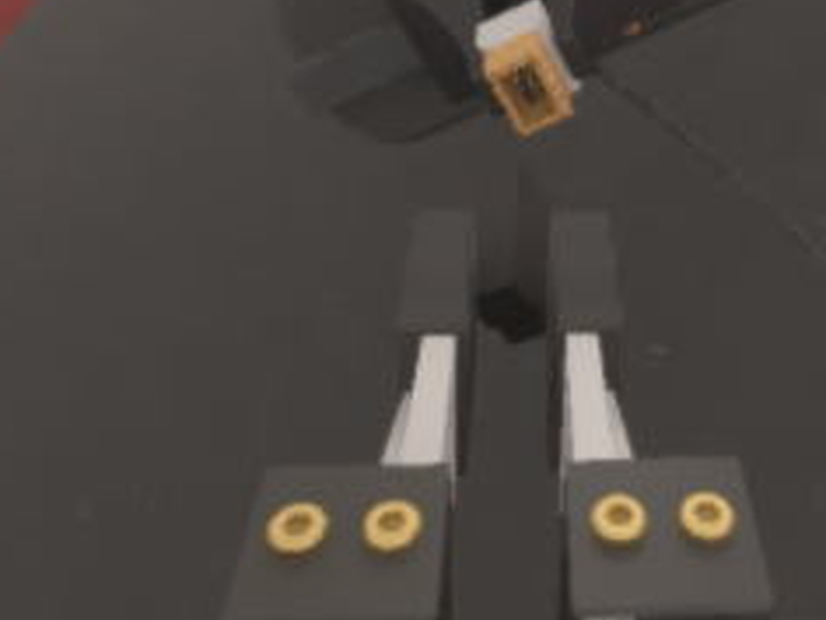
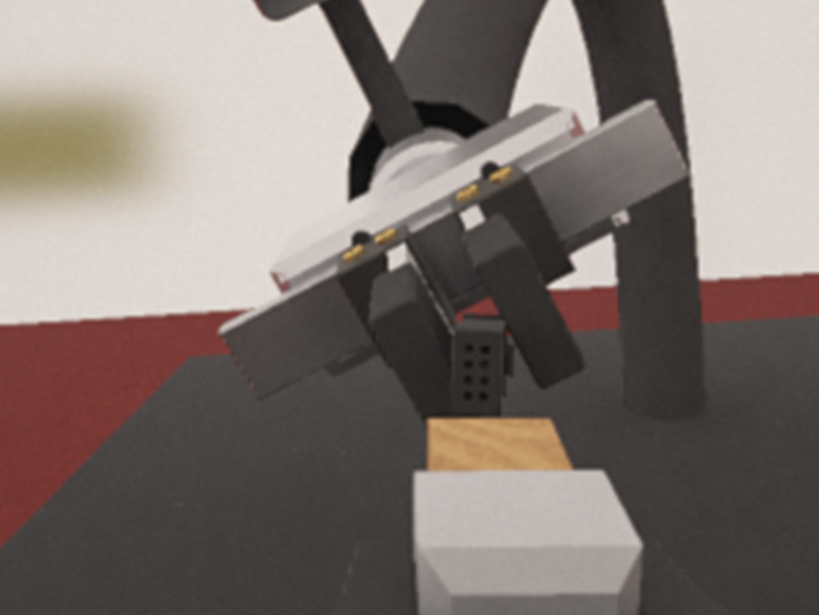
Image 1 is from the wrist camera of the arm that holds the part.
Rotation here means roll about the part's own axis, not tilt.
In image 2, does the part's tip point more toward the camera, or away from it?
toward
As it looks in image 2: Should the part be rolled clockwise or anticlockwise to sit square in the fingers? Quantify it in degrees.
30 degrees anticlockwise
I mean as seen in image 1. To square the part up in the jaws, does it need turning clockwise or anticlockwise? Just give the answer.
clockwise
